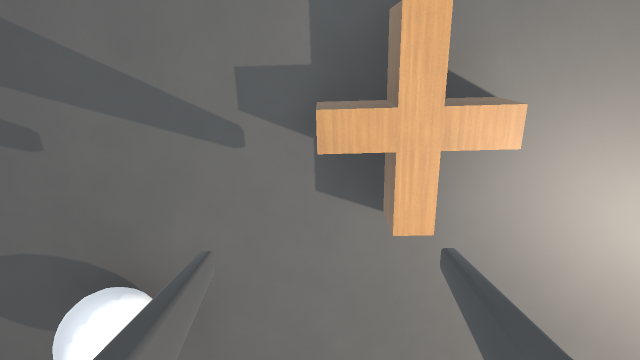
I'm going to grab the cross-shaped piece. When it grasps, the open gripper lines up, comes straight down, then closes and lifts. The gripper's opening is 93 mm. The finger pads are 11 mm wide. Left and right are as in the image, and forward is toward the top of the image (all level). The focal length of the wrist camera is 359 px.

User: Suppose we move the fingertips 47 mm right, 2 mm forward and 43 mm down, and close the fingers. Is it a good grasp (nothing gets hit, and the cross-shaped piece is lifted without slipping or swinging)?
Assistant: Yes.

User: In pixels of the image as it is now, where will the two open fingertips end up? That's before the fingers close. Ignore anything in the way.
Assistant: (326, 213) and (505, 211)

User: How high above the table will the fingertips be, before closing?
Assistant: 26 mm

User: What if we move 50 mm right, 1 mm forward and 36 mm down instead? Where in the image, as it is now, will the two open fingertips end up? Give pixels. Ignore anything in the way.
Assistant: (332, 221) and (517, 218)

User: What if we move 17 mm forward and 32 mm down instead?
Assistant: (229, 194) and (423, 191)

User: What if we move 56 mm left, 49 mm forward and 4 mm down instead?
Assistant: (57, 142) and (301, 138)
